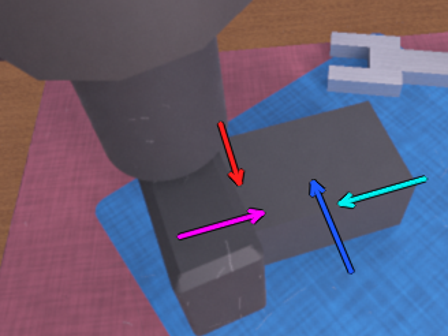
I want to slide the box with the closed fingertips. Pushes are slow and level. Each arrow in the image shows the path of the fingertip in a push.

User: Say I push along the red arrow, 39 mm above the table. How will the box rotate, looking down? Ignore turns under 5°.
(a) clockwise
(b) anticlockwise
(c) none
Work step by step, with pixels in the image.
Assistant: The push goes from (220, 123) to (239, 183).
In the image, it goes mostly down.
The center of mass is at (306, 184). Projected to the push's height, it's at (307, 173).
The push's line passes left of the center of mass.
Pushing down, left of the center of mass, turns it counterclockwise.
Answer: b
